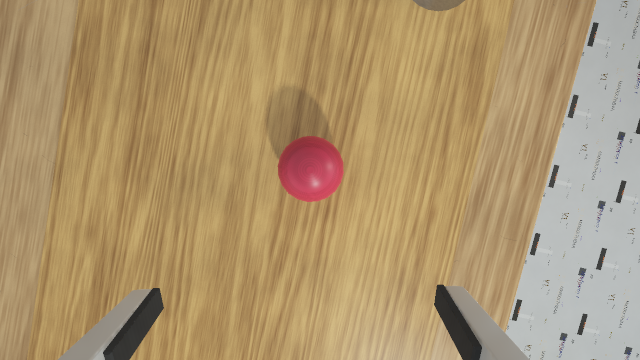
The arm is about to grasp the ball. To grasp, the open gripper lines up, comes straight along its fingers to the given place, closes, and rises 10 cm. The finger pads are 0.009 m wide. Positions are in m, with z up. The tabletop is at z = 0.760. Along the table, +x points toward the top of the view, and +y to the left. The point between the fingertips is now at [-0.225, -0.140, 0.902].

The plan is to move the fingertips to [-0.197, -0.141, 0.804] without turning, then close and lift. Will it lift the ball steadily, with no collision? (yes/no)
no

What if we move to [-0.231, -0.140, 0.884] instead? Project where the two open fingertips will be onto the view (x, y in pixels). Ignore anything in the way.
[186, 289] and [416, 287]

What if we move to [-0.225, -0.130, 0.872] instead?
[174, 266] and [386, 264]

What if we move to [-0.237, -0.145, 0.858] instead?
[219, 278] and [409, 276]

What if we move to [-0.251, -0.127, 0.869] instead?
[172, 318] and [377, 315]

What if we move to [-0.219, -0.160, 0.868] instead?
[243, 250] and [449, 248]
